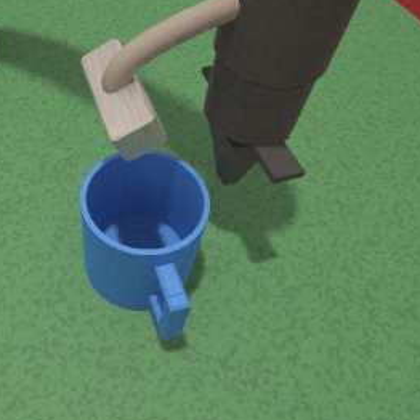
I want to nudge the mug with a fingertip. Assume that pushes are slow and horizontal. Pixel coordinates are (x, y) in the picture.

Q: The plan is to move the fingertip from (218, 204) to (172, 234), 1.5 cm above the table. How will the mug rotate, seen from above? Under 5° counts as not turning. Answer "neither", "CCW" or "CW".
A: neither
